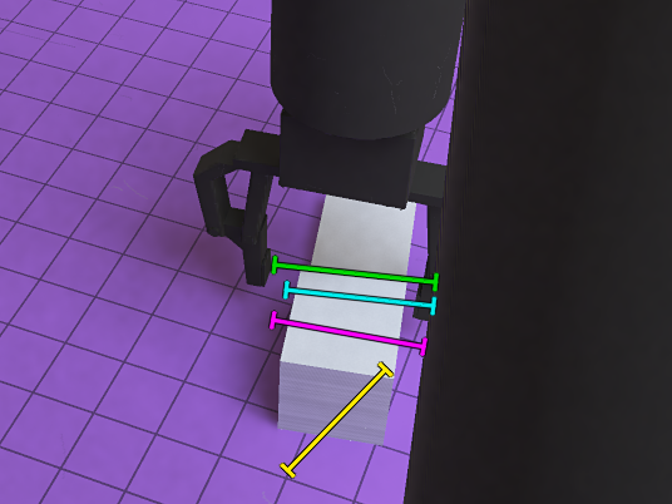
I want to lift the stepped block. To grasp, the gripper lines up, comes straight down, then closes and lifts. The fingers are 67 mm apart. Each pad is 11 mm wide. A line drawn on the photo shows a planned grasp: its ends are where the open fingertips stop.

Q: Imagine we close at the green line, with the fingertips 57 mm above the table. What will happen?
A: The fingers miss it, and close on air.
